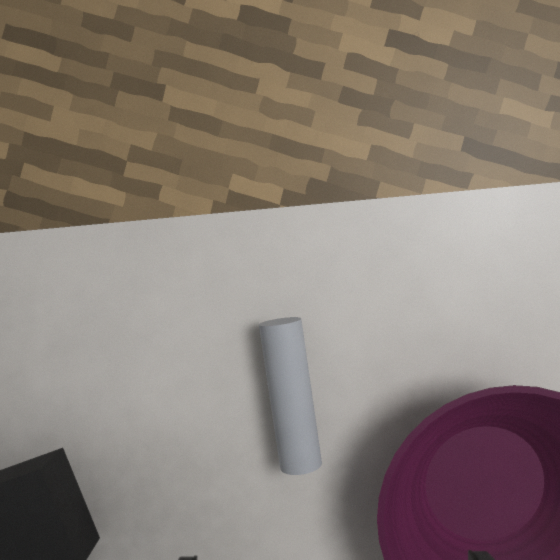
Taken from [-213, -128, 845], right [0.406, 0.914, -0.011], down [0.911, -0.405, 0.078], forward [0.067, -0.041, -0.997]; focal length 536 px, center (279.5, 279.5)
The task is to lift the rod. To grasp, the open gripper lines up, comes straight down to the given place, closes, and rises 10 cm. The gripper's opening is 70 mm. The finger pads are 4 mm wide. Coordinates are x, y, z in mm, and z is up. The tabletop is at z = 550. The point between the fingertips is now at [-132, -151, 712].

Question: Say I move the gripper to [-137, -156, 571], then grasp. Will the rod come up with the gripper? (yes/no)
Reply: no

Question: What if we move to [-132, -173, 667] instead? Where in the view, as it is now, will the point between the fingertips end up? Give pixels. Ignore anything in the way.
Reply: [261, 507]

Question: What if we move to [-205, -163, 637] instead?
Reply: [212, 293]

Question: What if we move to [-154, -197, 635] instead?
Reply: [189, 442]

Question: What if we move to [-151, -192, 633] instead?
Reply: [202, 443]

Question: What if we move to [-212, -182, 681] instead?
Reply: [127, 314]
